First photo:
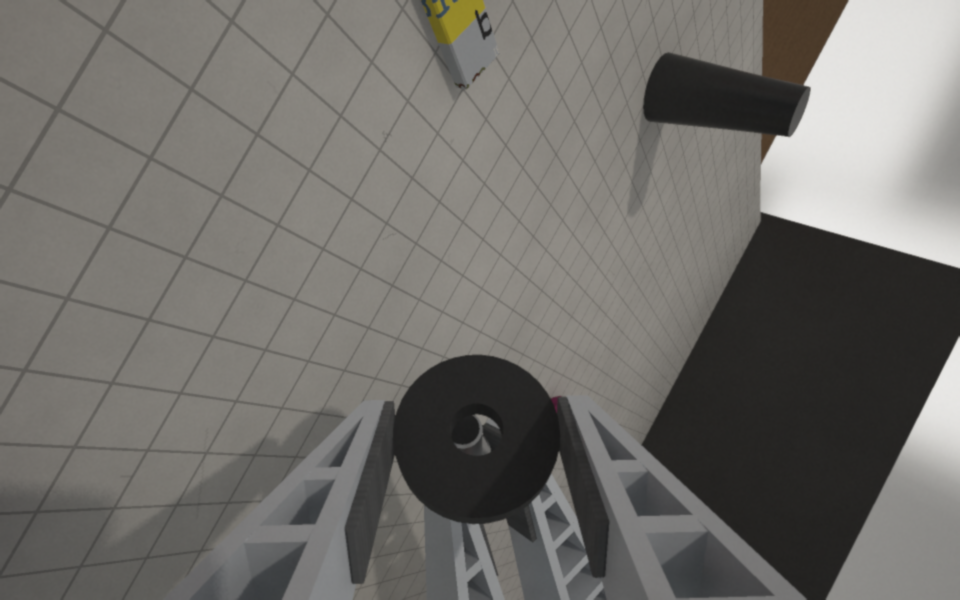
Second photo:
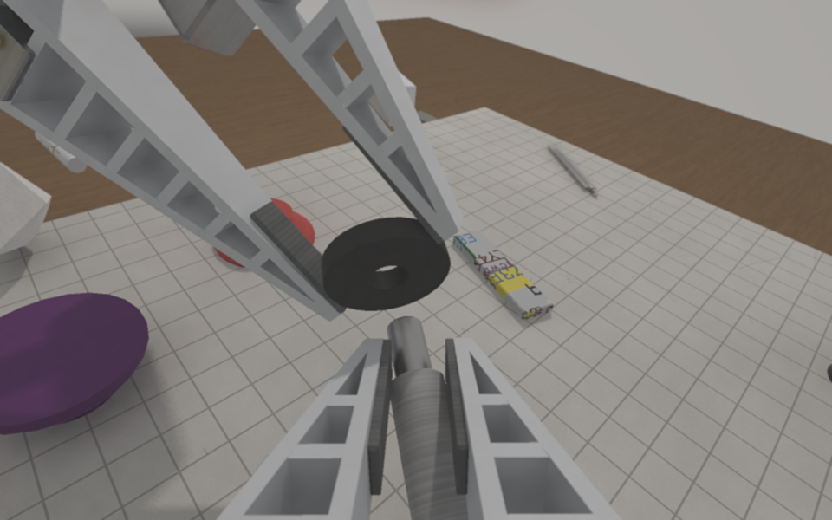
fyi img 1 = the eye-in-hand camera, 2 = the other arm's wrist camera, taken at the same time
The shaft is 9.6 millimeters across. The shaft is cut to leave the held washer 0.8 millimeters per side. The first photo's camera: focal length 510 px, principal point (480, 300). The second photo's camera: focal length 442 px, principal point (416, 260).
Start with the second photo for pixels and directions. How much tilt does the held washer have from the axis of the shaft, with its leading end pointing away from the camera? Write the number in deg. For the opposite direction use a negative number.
2.6

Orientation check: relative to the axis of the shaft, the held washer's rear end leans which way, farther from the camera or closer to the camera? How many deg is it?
2.6° closer

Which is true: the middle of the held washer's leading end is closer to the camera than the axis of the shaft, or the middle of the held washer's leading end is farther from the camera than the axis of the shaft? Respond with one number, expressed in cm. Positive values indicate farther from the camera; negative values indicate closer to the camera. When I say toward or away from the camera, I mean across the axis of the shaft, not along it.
-0.8

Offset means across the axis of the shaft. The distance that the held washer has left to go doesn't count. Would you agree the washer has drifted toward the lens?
Yes

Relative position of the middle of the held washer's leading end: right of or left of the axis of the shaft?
Left

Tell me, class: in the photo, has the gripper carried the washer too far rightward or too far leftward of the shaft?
It has carried it too far leftward.

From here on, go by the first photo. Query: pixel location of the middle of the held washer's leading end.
(476, 439)

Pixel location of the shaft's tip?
(462, 428)

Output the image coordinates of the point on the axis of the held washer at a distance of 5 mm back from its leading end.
(476, 431)

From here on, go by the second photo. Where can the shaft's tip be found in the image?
(403, 324)

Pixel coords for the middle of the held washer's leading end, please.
(388, 278)

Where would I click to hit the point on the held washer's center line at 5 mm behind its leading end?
(385, 263)

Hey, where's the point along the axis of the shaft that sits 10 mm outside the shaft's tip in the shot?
(397, 294)

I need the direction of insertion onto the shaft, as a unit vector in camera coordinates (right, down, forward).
[0.20, 0.77, -0.60]

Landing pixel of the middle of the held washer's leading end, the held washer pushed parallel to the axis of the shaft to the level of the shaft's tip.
(395, 311)

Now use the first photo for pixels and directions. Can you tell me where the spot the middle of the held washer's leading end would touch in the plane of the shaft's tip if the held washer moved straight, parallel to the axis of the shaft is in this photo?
(476, 455)

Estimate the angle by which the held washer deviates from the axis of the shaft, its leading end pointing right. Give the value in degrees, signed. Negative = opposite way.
-1.1

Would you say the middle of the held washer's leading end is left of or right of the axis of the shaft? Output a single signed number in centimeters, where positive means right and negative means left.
0.3

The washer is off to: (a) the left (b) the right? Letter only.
b
